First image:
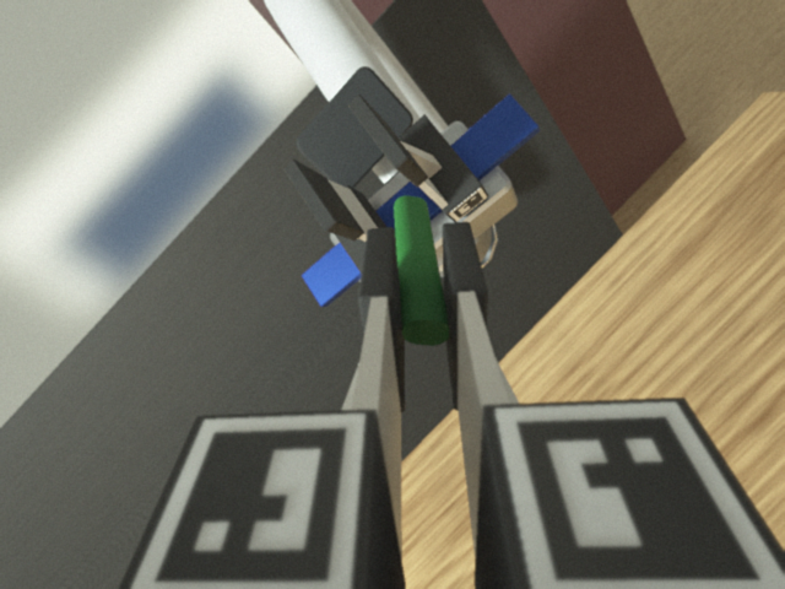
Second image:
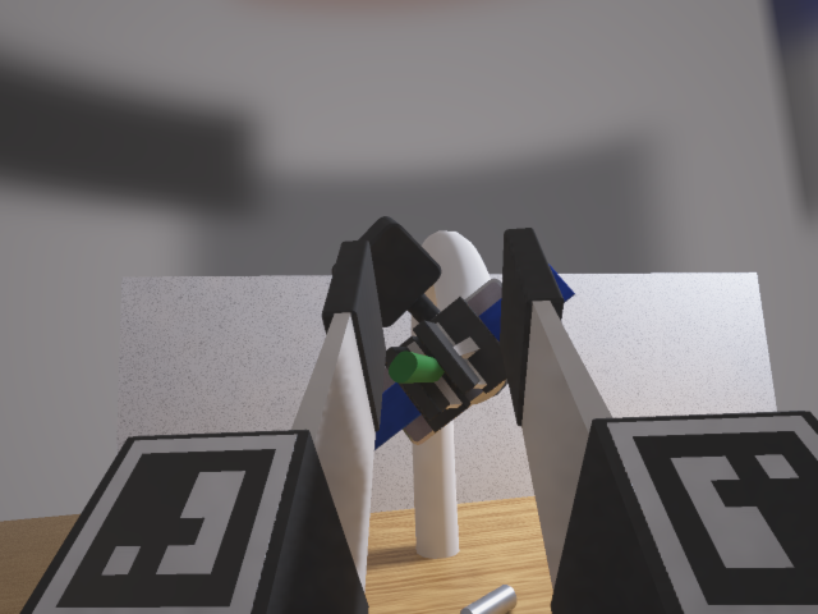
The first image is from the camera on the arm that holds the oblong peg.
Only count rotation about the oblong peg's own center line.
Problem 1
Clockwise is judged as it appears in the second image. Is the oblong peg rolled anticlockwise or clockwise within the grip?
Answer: anticlockwise
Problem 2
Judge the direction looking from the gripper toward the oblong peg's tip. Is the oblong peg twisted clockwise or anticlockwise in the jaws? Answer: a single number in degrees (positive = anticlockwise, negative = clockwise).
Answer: -15
